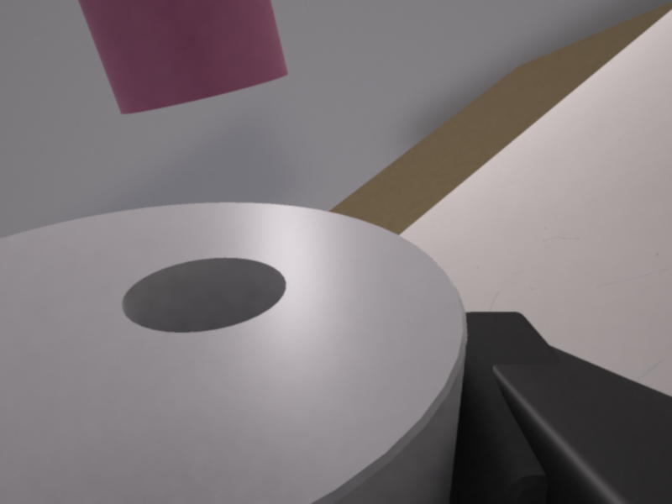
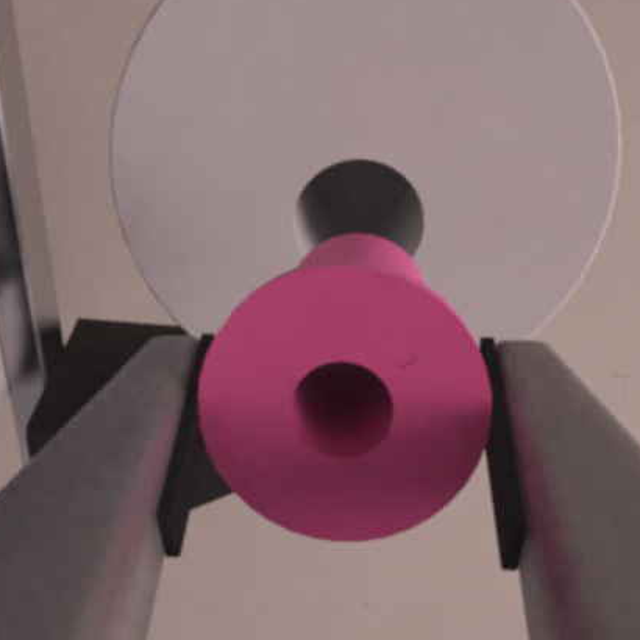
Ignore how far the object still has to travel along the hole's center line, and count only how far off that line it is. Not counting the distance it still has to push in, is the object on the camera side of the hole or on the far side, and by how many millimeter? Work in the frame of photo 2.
On the far side, 2 mm.
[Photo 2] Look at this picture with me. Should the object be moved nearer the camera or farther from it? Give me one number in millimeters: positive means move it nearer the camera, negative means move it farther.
+2 mm
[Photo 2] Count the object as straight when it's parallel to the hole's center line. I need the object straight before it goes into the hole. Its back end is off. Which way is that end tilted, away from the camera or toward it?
Toward the camera.
